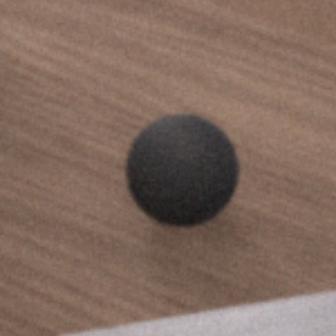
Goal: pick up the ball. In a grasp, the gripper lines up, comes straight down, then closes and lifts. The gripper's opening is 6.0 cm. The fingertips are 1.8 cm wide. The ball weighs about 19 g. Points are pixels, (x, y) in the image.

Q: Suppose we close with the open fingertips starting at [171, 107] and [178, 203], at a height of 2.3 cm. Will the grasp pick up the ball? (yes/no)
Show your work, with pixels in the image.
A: Way in: clear.
The fingers overlap it by 1.6 cm from their tips.
Width at the pads: 3.8 cm
Once gripped, the pads press on it about 10° from head-on.
Weight: about 19 g
Center of mass: [182, 170], 0.2 cm horizontally from the middle of where it's gripped
The pads can hold that.
Answer: yes
